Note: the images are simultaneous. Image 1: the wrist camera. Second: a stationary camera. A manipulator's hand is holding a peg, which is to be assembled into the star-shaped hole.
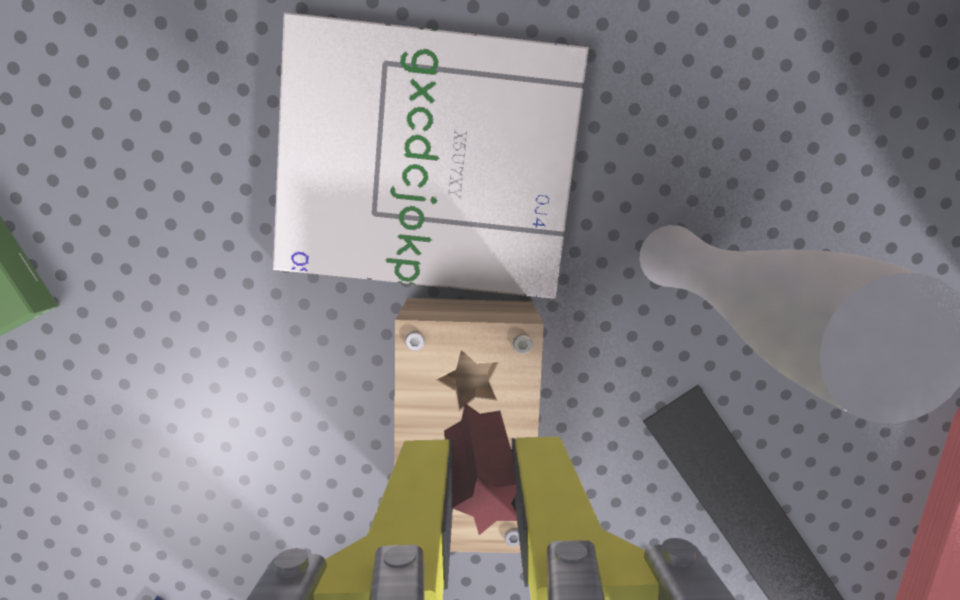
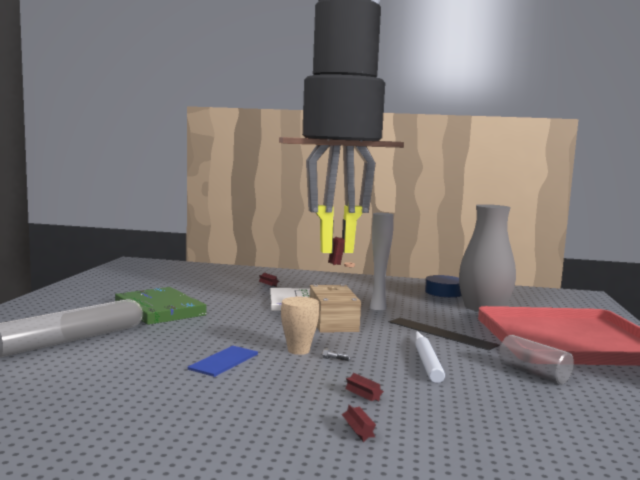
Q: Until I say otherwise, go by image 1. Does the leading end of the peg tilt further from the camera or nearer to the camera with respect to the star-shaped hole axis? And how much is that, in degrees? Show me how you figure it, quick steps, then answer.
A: If it were straight, the peg would be seen about 23° from end-on
It's seen about 32° from end-on
Its rear end leans 32 - 23 = 9° further from the camera, so its leading end points nearer to the camera
Answer: nearer, 9°
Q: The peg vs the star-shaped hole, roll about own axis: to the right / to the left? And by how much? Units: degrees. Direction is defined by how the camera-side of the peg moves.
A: left, 3°
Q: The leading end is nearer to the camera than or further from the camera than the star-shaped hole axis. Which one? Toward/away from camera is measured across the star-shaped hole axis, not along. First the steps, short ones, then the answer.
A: Image 1: leading end at [475, 428], star-shaped hole at [470, 380]
Image 2: leading end at [334, 263], star-shaped hole at [331, 288]
Let g be the gap along the axis, d the offset away from image 1's camera, and s the offset to the right in image 1
s ≈ 1.3 mm
In image 1 it looks 11.0 mm out along the axis: 0.32 g + 0.95 d - 0.01 s = 11.0
In image 2 it looks 26.7 mm out along the axis: 0.97 g - 0.24 d + 0.05 s = 26.7
Solving: g = 28.0 mm, d = 2.2 mm
Answer: further
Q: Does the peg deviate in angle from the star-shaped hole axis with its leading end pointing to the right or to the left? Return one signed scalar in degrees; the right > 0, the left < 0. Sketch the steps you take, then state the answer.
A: Leading end at [475, 428]
20 mm back along its center line: [485, 481]
If it were straight, that would be at [475, 467]
The difference has a component of 10.4 px to the right
At about 4.99 px/mm, that's 10.4 / 4.99 = 2.1 mm
Its rear end leans asin(2.1 / 20) = 6° that way, so its leading end points to the left
Answer: -6
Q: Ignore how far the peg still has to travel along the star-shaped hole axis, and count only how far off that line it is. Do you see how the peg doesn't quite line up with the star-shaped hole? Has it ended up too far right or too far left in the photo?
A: It's ended up too far right.
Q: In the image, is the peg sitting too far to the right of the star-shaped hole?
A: Yes
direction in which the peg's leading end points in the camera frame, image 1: [-0.11, -0.34, 0.93]
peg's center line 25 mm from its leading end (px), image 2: [338, 240]
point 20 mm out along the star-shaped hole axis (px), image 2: [332, 270]
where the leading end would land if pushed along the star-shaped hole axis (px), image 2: [333, 289]
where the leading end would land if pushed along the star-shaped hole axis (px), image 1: [475, 387]
